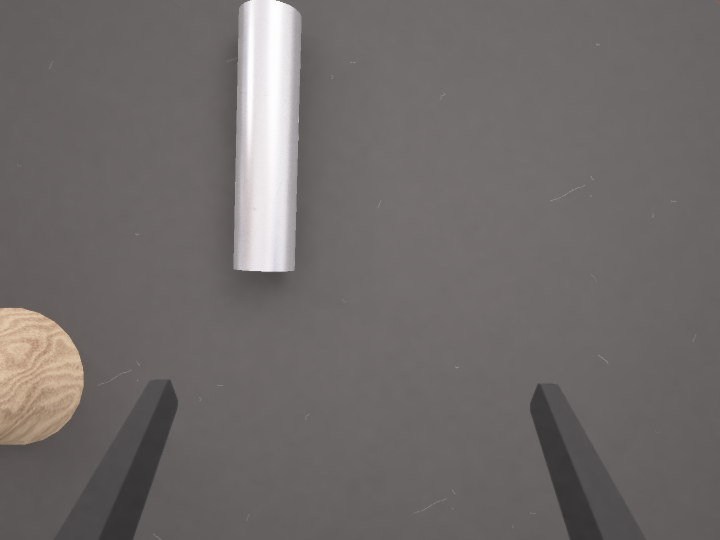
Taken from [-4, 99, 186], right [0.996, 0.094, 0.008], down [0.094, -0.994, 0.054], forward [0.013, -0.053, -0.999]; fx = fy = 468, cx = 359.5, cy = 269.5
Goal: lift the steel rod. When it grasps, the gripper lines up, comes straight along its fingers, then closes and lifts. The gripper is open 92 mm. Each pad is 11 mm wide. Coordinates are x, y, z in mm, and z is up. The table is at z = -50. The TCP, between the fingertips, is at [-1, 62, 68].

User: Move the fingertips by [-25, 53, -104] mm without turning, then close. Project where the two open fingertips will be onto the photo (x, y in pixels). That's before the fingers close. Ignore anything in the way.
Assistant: [214, 205] and [410, 208]

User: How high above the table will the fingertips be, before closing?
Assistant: 14 mm

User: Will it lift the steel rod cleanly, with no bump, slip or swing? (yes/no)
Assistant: no

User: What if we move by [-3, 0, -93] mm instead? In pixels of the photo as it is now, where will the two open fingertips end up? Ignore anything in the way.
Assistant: [247, 326] and [449, 328]

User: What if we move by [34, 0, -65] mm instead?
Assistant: [323, 347] and [555, 349]

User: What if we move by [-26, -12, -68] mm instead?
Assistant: [171, 360] and [401, 362]

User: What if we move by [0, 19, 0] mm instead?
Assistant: [180, 315] and [542, 319]

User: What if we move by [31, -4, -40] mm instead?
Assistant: [309, 372] and [578, 375]

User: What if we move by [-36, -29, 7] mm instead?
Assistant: [5, 500] and [383, 503]

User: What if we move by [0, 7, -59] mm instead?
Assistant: [236, 324] and [477, 327]

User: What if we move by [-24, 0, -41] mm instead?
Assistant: [151, 346] and [420, 349]
